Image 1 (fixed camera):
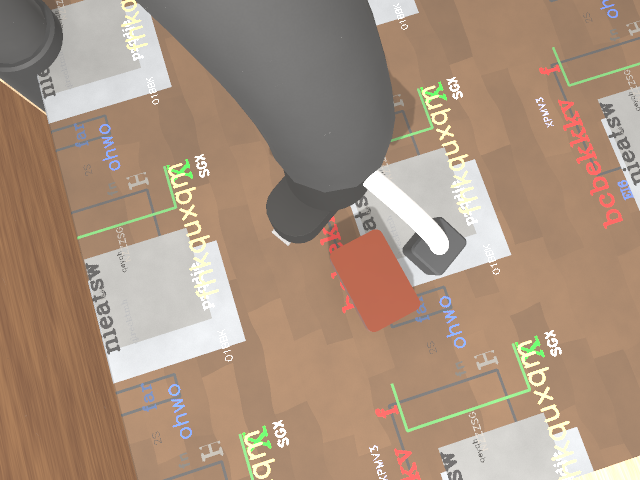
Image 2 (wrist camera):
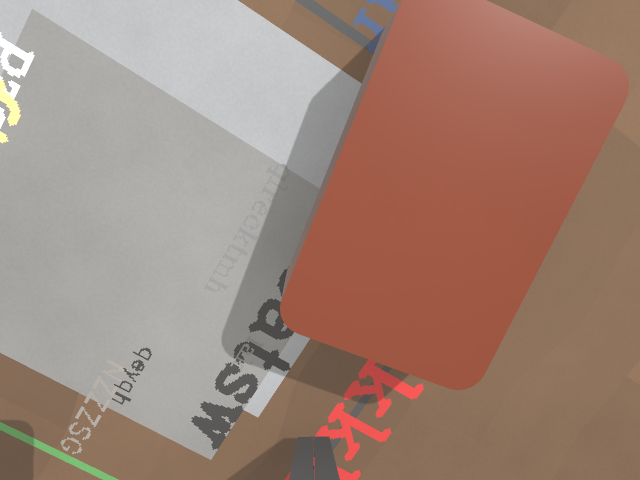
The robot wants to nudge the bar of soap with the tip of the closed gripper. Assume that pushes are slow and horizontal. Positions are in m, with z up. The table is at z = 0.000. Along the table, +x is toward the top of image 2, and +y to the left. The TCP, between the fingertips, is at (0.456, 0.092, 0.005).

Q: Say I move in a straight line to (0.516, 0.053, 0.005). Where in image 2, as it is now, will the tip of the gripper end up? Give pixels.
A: (450, 276)

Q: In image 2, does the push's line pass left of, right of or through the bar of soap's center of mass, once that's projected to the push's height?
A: Right of it

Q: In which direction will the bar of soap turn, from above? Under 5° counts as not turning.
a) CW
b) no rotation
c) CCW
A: c

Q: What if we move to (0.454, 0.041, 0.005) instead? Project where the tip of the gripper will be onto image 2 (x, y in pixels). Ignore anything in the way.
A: (473, 462)
